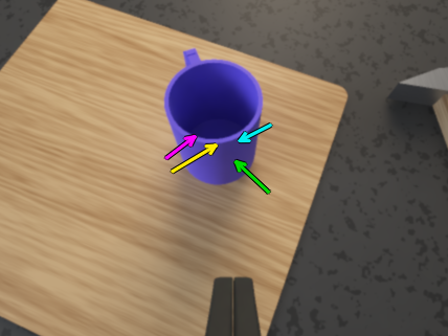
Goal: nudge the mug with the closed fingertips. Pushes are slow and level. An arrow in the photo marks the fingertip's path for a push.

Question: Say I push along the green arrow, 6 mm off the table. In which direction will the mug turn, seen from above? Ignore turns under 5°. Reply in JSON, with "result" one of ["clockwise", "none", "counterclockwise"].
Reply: {"result": "none"}
